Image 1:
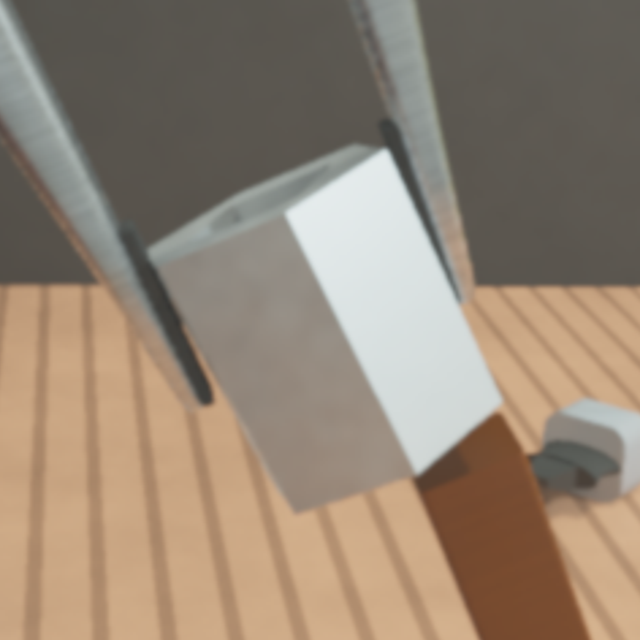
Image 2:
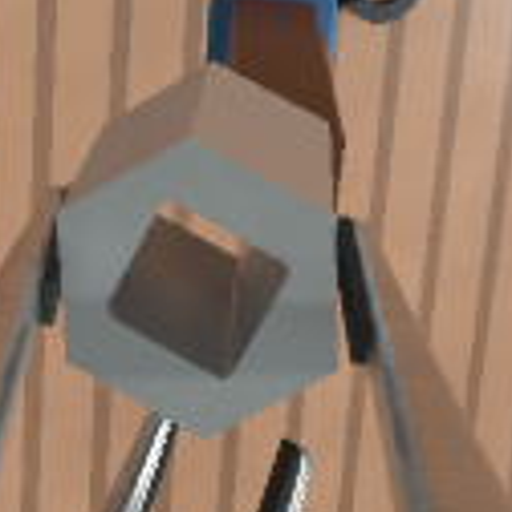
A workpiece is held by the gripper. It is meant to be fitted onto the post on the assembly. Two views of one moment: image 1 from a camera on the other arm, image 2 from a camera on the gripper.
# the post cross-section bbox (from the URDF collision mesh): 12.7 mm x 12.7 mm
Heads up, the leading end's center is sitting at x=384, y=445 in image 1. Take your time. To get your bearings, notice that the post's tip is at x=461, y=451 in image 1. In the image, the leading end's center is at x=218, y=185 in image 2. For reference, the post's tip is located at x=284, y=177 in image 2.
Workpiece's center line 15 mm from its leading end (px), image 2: x=208, y=234
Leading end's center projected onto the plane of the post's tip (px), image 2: x=218, y=169
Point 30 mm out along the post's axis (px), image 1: x=364, y=200
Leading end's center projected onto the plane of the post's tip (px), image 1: x=397, y=476
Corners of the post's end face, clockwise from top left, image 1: x=400, y=450, x=500, y=410, x=525, y=451, x=418, y=494
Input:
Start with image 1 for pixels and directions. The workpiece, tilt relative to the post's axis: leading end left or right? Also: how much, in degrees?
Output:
4.4° right
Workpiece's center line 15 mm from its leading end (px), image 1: x=323, y=324
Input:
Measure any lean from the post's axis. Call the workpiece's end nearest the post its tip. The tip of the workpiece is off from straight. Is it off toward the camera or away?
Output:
toward
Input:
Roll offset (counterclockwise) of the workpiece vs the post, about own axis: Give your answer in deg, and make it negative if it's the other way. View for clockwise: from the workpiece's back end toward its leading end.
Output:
-21.6
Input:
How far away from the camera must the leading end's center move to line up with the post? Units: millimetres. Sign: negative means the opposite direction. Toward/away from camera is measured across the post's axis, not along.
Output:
0.0
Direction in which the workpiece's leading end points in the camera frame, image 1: [0.39, 0.81, 0.45]
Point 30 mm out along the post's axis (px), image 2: x=298, y=319
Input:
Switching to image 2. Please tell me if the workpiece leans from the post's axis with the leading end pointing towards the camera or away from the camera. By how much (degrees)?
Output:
6.9° away
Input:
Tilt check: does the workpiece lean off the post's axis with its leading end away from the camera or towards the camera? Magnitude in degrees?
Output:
6.9° away
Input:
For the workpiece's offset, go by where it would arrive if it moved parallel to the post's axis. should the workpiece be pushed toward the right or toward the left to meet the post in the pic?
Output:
toward the right
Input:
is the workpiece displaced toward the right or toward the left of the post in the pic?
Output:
toward the left
